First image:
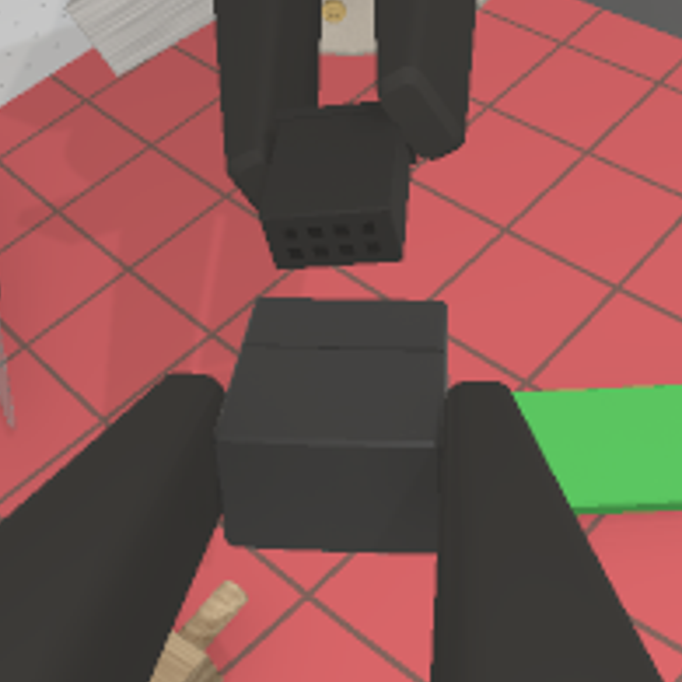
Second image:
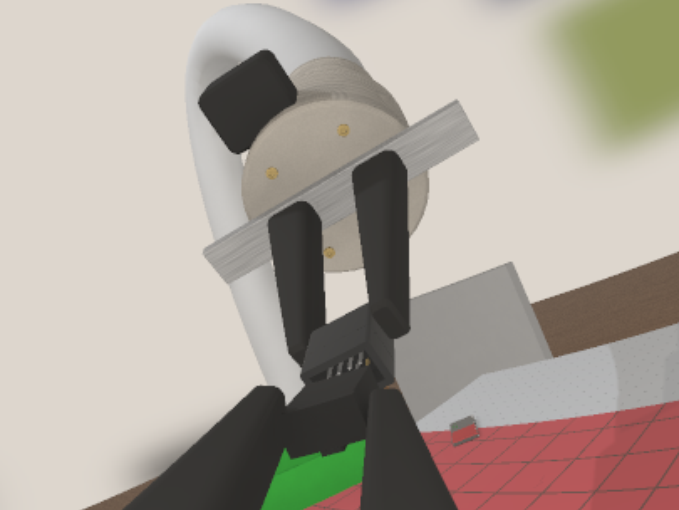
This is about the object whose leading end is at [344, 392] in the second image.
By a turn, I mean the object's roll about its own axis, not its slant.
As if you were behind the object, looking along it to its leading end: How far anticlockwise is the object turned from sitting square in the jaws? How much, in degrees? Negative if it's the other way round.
21
